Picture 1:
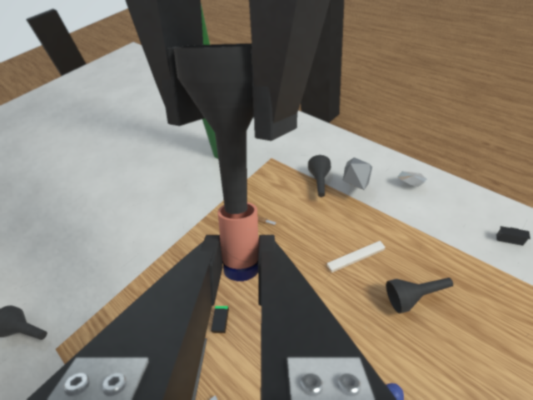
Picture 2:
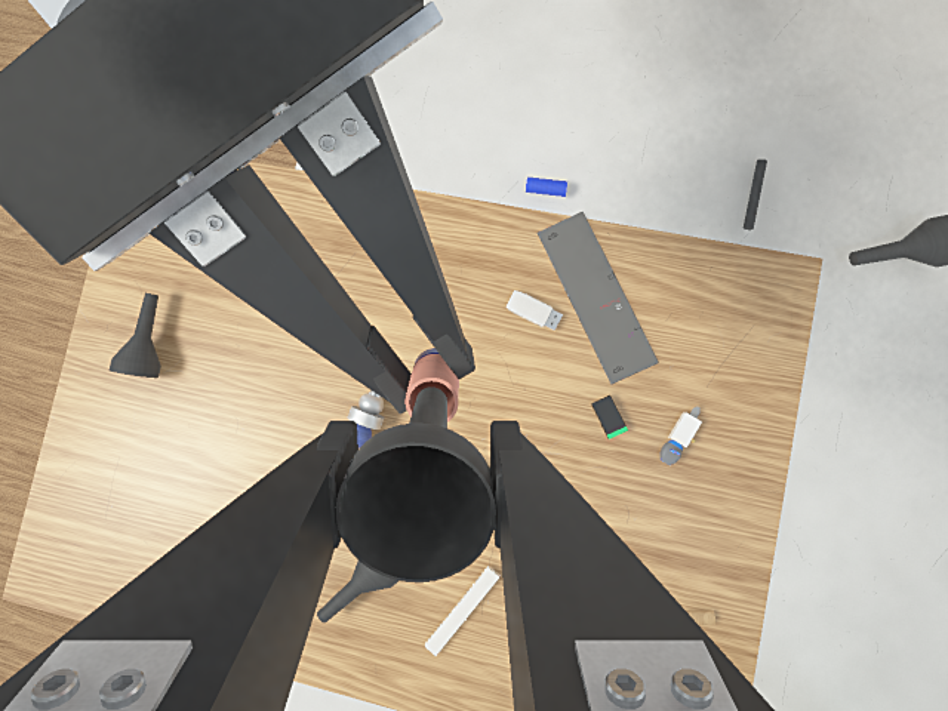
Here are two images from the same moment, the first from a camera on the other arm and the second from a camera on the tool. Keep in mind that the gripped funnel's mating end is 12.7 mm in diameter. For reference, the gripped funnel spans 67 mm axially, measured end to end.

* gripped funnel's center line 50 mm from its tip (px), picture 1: (228, 92)
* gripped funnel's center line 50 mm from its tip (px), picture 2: (421, 477)

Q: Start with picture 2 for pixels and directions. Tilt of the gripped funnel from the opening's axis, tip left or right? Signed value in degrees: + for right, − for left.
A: 0
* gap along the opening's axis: 1 mm
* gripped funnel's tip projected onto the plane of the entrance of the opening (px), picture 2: (431, 399)
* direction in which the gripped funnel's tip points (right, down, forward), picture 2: [0.00, -0.28, 0.96]

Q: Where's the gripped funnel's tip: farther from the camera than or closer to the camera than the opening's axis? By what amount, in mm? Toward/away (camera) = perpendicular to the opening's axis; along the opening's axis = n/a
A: closer, 1 mm

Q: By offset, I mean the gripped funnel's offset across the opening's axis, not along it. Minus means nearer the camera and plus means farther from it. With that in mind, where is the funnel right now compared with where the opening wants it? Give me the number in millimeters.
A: -1 mm
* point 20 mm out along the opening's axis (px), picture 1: (234, 168)
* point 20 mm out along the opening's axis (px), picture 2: (428, 427)
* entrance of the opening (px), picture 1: (237, 210)
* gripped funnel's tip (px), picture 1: (236, 208)
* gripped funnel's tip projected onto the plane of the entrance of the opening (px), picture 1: (236, 211)
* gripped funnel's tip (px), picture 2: (431, 401)

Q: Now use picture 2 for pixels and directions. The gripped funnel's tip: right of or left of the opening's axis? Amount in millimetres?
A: 0 mm
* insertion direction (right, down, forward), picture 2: [0.00, -0.28, 0.96]
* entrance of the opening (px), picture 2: (431, 402)
